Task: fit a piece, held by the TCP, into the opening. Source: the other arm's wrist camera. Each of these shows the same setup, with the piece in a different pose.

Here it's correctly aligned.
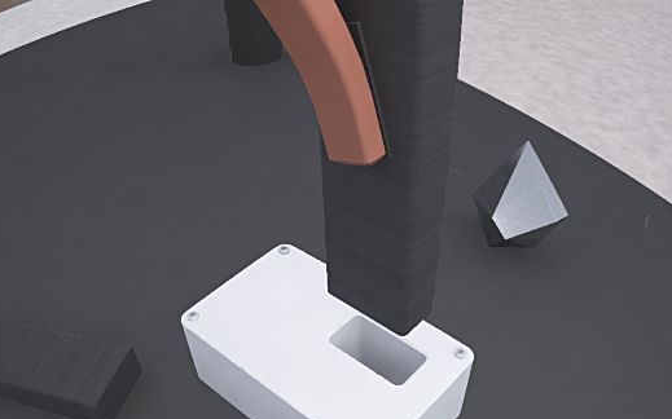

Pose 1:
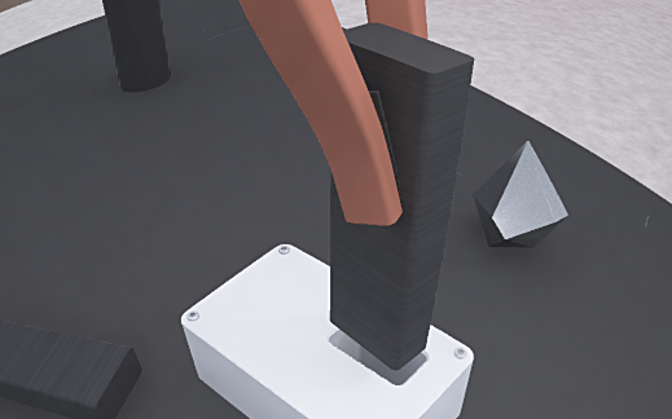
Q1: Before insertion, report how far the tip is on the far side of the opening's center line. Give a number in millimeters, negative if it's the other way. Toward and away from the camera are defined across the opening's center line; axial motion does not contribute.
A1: 0.1

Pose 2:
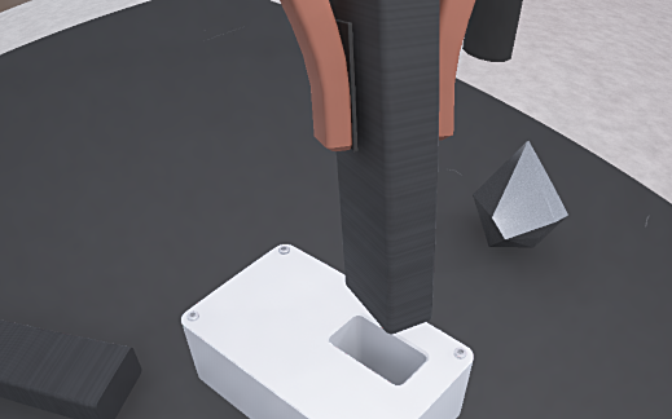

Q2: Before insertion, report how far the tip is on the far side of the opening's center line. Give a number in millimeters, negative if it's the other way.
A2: 5.8

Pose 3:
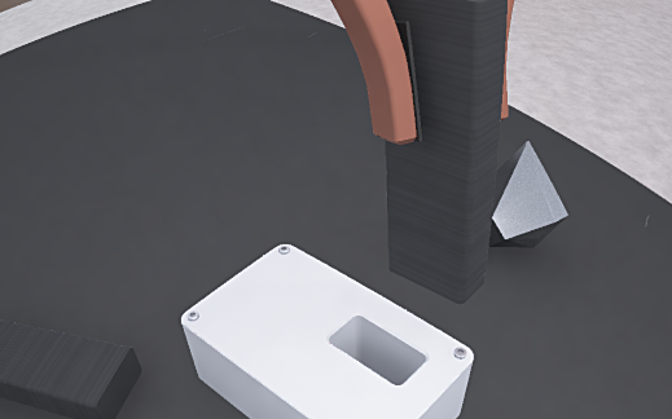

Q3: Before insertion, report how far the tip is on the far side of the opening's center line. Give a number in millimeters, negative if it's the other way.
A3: 25.6

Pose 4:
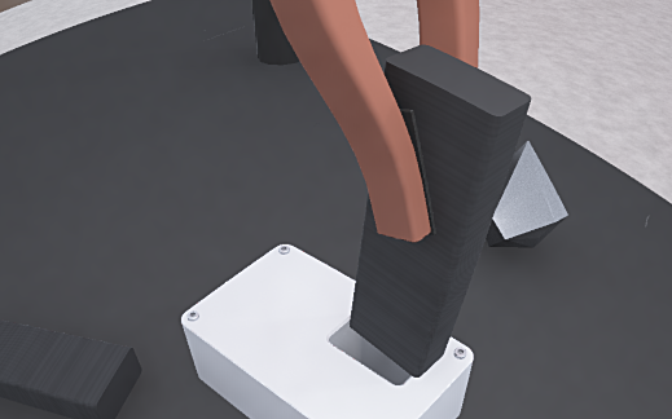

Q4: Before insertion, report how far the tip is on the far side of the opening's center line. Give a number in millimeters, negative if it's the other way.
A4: 2.4

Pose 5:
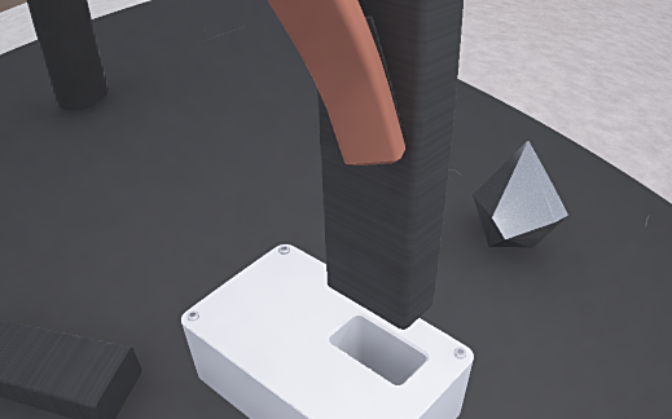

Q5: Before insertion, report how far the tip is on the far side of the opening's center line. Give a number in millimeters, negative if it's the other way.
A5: 0.0

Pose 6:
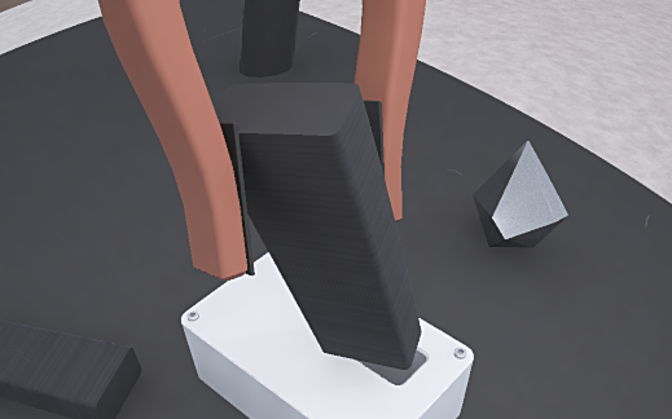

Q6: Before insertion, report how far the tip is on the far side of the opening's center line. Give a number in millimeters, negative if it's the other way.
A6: -2.7

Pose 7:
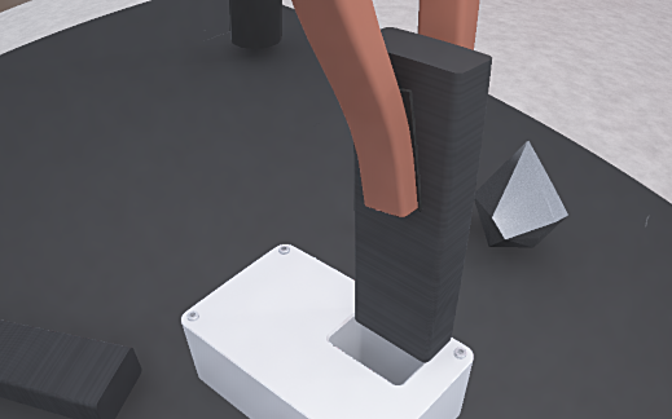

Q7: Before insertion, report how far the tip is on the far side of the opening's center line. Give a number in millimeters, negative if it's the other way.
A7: 6.3
